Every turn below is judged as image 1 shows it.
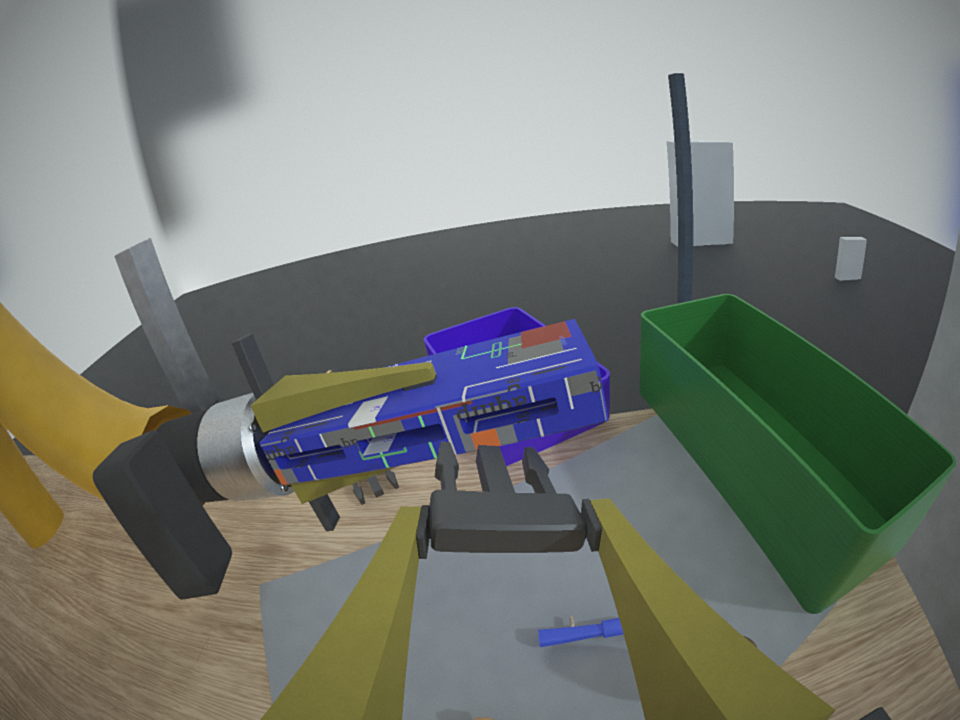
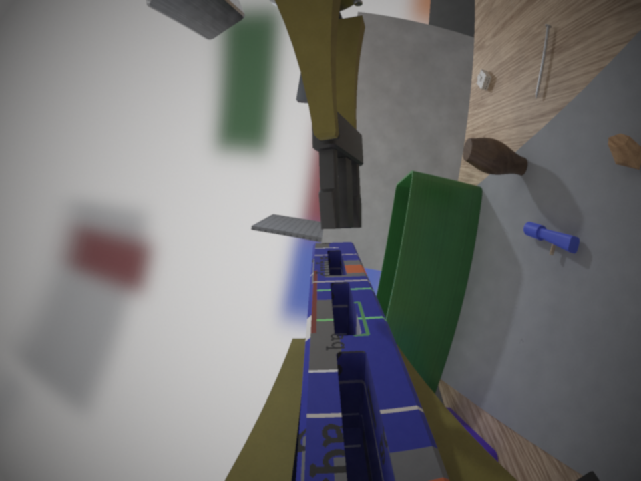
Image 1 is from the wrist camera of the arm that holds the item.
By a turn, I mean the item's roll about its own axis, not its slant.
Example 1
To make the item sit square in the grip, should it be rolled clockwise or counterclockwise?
Counterclockwise
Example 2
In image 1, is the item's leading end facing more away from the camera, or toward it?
Away
